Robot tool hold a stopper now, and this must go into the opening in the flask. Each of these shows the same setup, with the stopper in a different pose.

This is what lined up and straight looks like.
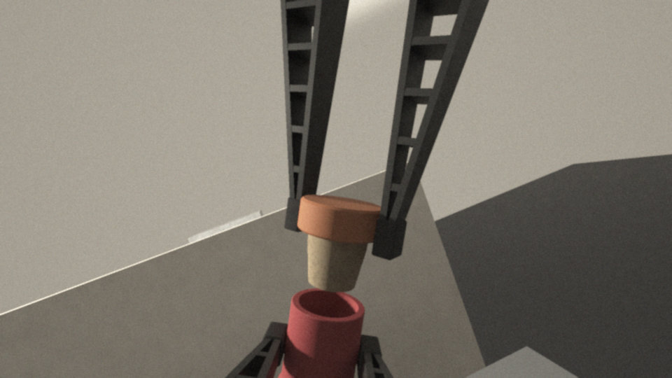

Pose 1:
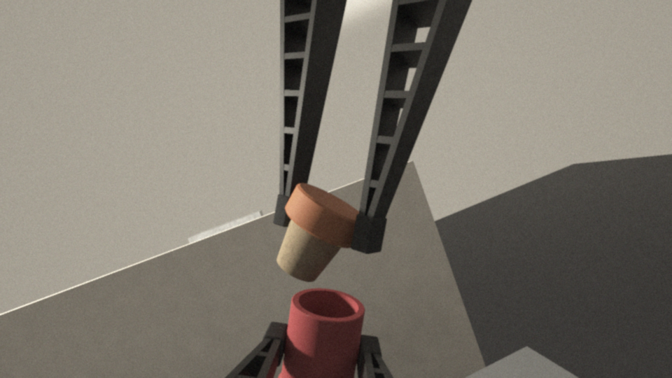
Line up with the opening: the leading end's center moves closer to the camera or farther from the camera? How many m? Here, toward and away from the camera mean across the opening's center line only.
0.0105 m closer
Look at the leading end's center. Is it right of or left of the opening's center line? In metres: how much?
0.0174 m left
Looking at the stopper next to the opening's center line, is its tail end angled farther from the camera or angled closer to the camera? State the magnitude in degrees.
4° closer
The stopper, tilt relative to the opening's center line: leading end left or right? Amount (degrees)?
21° left
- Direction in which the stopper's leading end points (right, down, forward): [-0.48, 0.86, 0.14]

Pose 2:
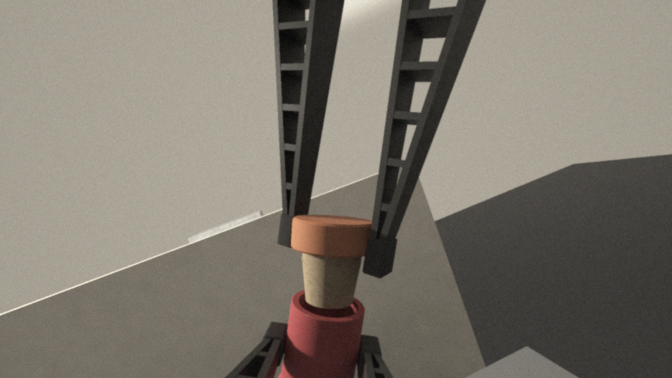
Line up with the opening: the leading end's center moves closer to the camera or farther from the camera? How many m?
0.0002 m closer
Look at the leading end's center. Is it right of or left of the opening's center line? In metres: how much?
0.0001 m right
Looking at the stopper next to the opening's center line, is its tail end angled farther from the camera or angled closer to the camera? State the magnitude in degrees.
4° farther
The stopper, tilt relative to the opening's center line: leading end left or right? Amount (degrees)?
5° right
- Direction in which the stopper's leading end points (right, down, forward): [-0.06, 1.00, 0.02]

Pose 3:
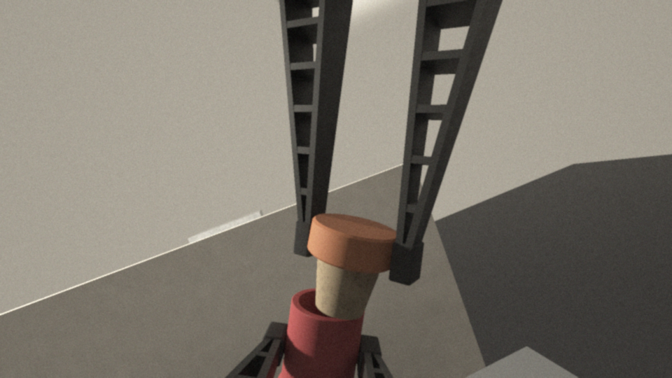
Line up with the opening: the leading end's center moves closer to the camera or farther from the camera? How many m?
0.0065 m farther
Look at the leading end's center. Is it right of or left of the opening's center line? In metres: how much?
0.0052 m right
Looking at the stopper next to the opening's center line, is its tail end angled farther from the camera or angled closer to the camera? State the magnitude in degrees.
2° closer
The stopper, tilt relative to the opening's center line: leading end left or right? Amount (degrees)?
3° left
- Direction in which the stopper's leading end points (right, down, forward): [-0.20, 0.97, 0.13]

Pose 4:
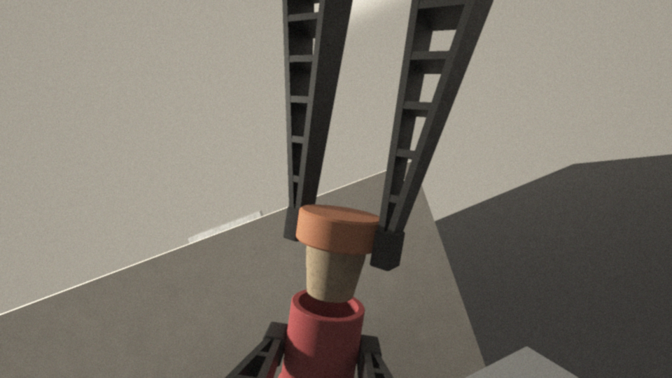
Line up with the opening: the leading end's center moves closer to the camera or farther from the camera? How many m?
0.0003 m closer
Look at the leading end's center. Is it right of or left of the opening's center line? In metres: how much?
0.0000 m
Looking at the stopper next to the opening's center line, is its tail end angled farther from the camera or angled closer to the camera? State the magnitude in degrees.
0°
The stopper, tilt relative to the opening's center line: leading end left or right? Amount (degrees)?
0°
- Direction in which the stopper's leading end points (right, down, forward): [-0.14, 0.98, 0.10]

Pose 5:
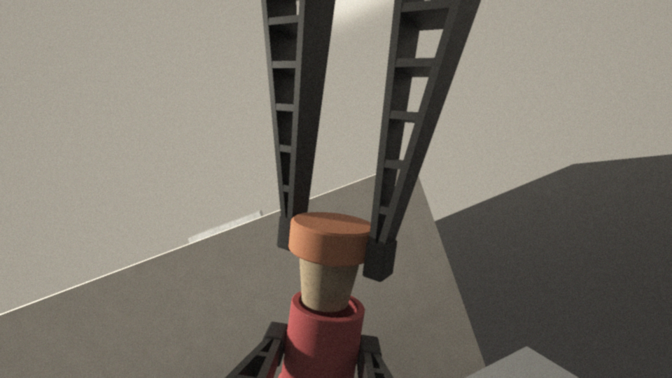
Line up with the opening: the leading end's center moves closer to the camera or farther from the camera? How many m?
0.0009 m closer
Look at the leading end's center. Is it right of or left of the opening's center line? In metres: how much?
0.0017 m left
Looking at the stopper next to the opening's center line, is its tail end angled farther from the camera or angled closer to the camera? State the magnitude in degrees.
3° closer
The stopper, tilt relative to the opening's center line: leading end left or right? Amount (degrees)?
2° right
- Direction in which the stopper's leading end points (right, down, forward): [-0.11, 0.98, 0.15]

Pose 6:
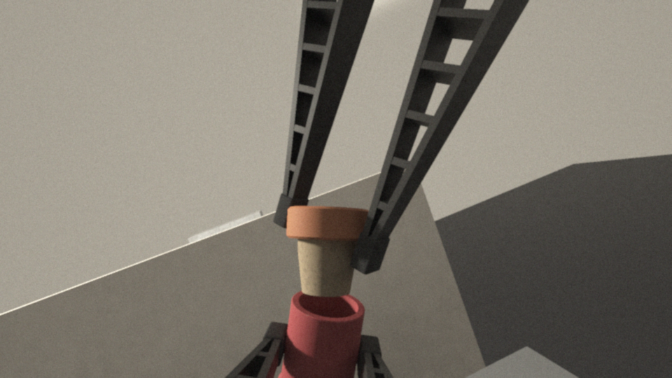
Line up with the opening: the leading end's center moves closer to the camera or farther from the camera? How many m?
0.0029 m farther
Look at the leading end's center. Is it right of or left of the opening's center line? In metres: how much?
0.0019 m left
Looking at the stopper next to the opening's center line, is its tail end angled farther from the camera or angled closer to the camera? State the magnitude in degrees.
12° farther
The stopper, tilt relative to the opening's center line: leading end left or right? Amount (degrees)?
6° right
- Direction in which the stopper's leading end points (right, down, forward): [-0.04, 0.99, -0.11]

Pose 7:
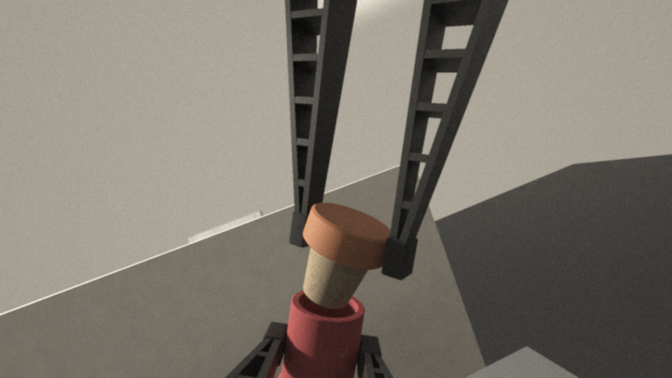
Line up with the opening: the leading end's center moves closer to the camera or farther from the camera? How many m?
0.0018 m farther
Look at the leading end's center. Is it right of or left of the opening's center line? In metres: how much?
0.0019 m left
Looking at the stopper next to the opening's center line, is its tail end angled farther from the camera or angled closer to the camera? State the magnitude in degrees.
6° closer
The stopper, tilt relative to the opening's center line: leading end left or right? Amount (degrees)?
11° left
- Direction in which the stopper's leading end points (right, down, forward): [-0.33, 0.92, 0.21]
